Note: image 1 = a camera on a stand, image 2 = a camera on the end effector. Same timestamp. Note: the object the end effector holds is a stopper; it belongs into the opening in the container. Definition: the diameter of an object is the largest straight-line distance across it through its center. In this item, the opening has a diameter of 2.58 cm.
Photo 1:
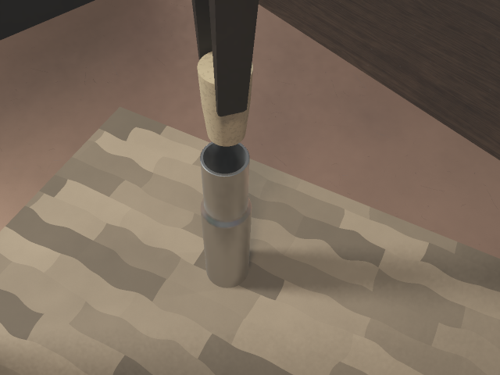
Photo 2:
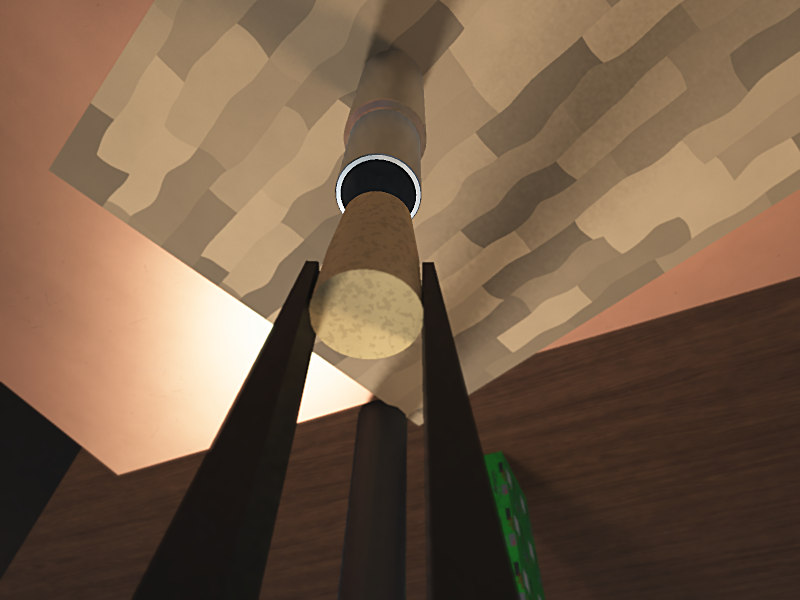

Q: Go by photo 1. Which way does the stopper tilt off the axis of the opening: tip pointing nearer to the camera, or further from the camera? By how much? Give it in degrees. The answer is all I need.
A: 0 degrees
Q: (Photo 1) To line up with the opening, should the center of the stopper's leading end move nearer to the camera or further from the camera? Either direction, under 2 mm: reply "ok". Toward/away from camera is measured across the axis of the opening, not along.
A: ok
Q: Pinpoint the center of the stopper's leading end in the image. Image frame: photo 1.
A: (226, 132)
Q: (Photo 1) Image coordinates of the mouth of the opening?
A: (224, 156)
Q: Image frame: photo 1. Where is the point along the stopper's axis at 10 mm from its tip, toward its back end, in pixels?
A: (226, 119)
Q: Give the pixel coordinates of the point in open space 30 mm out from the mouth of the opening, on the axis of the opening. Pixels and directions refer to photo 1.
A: (224, 120)
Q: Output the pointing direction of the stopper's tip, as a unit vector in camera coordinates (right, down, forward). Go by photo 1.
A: [-0.03, 0.60, 0.80]
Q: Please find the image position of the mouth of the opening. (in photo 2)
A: (378, 195)
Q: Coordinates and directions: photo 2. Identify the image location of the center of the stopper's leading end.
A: (377, 223)
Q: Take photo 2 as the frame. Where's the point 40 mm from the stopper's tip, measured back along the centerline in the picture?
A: (368, 302)
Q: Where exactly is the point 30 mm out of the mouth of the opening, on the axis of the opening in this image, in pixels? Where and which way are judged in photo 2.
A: (372, 240)
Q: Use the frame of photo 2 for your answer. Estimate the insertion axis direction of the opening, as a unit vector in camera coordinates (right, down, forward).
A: [0.02, -0.60, 0.80]
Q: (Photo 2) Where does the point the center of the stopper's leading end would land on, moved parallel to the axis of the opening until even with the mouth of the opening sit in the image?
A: (380, 192)
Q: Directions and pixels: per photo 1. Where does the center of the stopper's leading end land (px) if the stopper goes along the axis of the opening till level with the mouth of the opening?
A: (226, 157)
